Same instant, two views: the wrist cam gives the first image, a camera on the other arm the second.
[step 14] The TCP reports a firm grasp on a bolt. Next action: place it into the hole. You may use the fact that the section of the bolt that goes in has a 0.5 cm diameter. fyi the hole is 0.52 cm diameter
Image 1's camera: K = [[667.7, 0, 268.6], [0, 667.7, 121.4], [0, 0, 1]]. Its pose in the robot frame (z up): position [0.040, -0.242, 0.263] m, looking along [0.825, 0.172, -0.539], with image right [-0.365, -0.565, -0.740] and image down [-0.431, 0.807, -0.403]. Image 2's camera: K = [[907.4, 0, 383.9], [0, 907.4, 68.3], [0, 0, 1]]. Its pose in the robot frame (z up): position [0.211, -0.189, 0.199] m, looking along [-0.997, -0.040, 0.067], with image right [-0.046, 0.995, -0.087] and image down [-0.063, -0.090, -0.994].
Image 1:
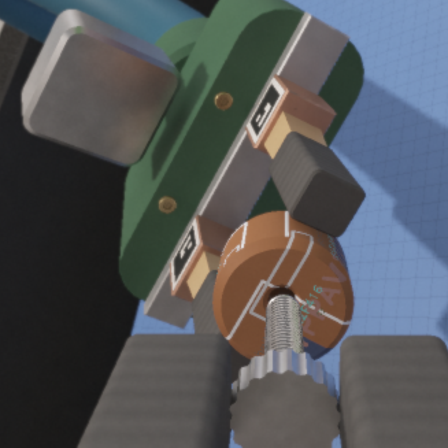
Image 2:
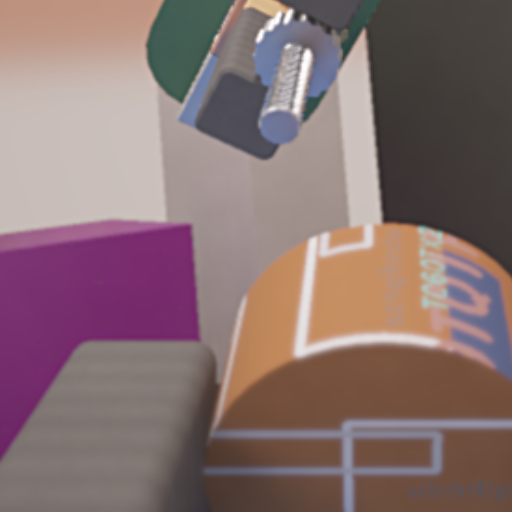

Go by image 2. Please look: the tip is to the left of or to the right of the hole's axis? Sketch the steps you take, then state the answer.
Tip at (279, 126), hole at (375, 331)
Gap along the axis ≈ 28.5 mm
Pushed straight in, it lands at (244, 277)
Its miss has a component of 136.3 px left
Scale that way ≈ 11.26 px/mm
Offset = 136.3 / 11.26 = 12.1 mm
=> Left

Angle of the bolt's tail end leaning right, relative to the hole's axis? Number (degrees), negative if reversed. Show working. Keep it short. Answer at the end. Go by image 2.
Tip at (279, 126)
20 mm back along its center line: (297, 60)
If it were straight, that would be at (294, 58)
The difference has a component of 2.4 px right
At about 7.35 px/mm, that's 2.4 / 7.35 = 0.3 mm
Its tail end leans asin(0.3 / 20) = 1° that way, so its tip points left
=> 1

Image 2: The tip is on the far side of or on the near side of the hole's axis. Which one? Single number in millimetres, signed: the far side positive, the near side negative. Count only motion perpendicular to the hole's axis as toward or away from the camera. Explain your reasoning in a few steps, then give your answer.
Image 2: tip at (279, 126), hole at (375, 331)
Image 1: tip at (283, 310), hole at (281, 302)
Let g be the gap along the axis, d the offset away from image 2's camera, and s the offset to the right in image 2
s ≈ -12.1 mm
In image 2 it looks 22.8 mm out along the axis: 0.64 g - 0.76 d - 0.08 s = 22.8
In image 1 it looks 0.3 mm across the axis (right is positive): 0.93 d - 0.37 s = 0.3
Solving: g = 28.8 mm, d = -4.5 mm
=> -4.5

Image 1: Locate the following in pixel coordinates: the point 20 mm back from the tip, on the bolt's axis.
(284, 397)

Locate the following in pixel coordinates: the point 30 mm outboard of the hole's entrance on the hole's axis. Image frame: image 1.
(281, 399)

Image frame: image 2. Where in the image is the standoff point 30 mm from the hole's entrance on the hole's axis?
(378, 164)

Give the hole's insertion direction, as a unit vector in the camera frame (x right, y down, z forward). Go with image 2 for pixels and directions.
[0.00, 0.41, -0.91]

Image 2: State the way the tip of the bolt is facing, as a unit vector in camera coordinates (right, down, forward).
[-0.01, 0.39, -0.92]

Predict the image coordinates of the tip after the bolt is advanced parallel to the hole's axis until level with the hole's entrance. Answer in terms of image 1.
(283, 236)
